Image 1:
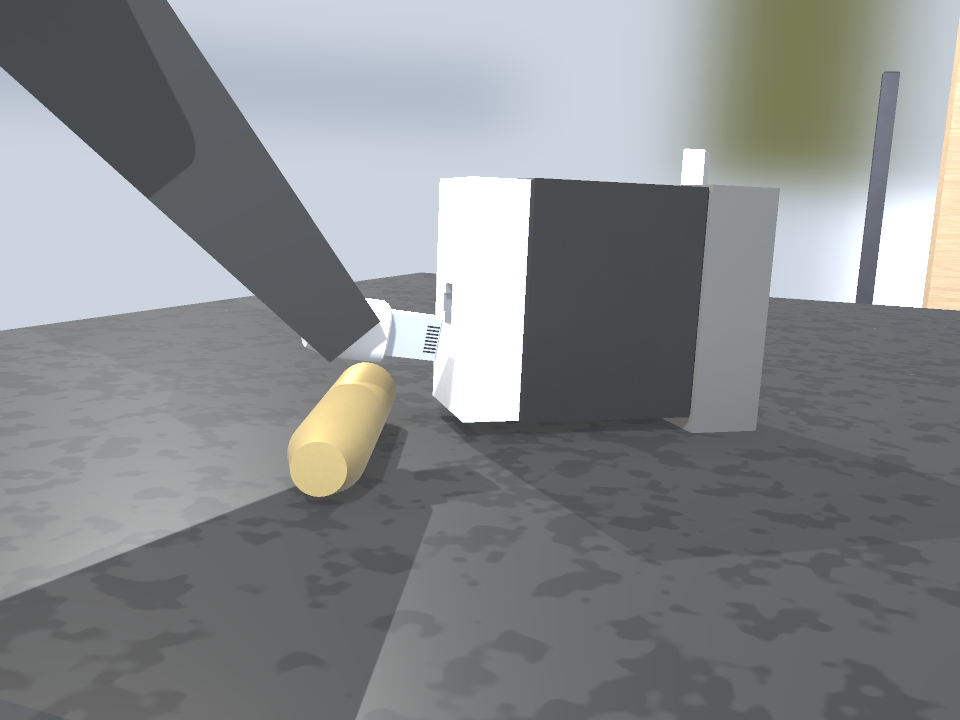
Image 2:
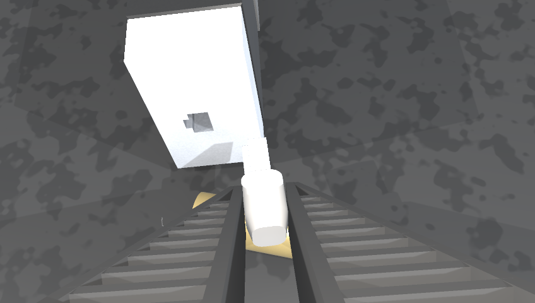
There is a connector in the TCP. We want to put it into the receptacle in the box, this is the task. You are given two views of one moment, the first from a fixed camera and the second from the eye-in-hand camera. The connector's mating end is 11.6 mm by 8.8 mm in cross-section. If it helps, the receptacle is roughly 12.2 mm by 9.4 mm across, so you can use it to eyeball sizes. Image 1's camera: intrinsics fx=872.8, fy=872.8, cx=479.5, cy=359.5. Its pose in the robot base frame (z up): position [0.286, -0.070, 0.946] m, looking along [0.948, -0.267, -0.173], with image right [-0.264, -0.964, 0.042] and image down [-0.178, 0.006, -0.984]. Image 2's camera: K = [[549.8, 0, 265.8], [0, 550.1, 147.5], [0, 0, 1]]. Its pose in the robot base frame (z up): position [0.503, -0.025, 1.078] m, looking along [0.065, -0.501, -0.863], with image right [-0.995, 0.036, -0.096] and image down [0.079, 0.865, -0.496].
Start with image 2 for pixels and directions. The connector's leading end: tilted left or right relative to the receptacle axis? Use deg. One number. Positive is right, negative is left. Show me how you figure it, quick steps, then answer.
Leading end at [257, 148]
30 mm back along its center line: [267, 221]
If it were straight, that would be at [262, 227]
The difference has a component of 4.5 px right
At about 3.07 px/mm, that's 4.5 / 3.07 = 1.5 mm
Its rear end leans asin(1.5 / 30) = 3° that way, so its leading end points left
So: -3
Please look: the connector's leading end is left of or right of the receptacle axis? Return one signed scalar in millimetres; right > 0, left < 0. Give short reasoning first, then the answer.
Leading end at [257, 148], receptacle at [200, 122]
Gap along the axis ≈ 8.4 mm
Pushed straight in, it lands at [256, 128]
Its miss has a component of 55.1 px right
Scale that way ≈ 2.8 px/mm
Offset = 55.1 / 2.8 = 19.7 mm
So: 19.7
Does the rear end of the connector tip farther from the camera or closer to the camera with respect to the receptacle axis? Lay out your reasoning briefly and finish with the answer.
Leading end at [257, 148]
30 mm back along its center line: [267, 221]
If it were straight, that would be at [262, 227]
The difference has a component of 5.0 px closer to the camera
At about 1.2 px/mm, that's 5.0 / 1.2 = 4.2 mm
Its rear end leans asin(4.2 / 30) = 8° that way, so its leading end points farther from the camera
So: Closer
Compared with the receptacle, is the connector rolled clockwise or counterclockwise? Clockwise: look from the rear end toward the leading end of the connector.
Clockwise
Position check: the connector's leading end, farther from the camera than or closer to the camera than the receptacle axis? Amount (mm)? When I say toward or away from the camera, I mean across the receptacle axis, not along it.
Farther, 4.7 mm
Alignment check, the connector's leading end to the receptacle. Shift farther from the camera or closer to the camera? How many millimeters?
Closer, 4.7 mm
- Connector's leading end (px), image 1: [435, 337]
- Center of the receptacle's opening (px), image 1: [448, 303]
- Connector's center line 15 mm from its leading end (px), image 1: [383, 331]
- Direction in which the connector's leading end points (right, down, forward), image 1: [0.92, 0.11, 0.37]
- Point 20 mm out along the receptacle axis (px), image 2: [200, 172]
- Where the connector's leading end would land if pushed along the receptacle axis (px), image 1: [464, 337]
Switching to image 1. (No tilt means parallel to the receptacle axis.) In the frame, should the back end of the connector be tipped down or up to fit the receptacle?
down
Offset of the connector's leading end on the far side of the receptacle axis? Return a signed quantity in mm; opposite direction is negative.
-17.7
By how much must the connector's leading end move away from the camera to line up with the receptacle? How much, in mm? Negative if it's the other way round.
17.7
